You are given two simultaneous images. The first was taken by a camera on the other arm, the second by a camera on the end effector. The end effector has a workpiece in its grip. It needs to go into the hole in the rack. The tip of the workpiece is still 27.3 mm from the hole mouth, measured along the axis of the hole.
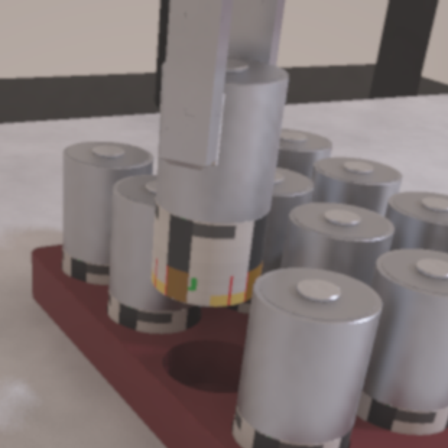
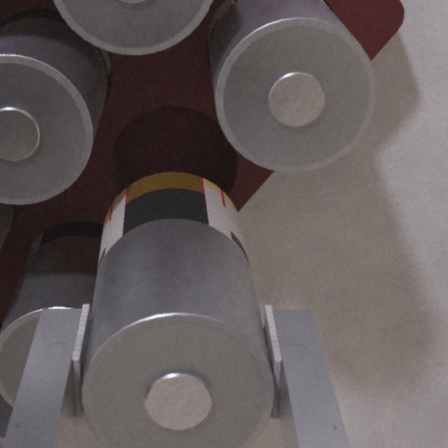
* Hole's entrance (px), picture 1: [215, 365]
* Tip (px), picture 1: [205, 282]
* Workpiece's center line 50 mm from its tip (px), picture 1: [221, 112]
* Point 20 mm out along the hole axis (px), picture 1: [222, 308]
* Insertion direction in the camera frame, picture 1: [-0.08, 0.82, 0.57]
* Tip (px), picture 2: [172, 235]
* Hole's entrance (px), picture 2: [173, 167]
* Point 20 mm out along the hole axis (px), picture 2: [173, 197]
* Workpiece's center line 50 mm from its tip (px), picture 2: [177, 359]
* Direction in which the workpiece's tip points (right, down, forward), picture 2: [-0.03, -0.35, 0.93]
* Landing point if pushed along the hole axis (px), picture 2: [173, 189]
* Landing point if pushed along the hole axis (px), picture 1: [196, 360]
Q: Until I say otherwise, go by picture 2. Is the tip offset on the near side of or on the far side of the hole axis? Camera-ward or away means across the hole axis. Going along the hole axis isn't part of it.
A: Far side
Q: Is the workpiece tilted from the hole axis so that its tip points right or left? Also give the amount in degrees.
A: Left, 1°
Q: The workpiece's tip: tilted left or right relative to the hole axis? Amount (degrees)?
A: Left, 1°
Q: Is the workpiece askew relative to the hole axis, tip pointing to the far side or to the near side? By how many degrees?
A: 0°
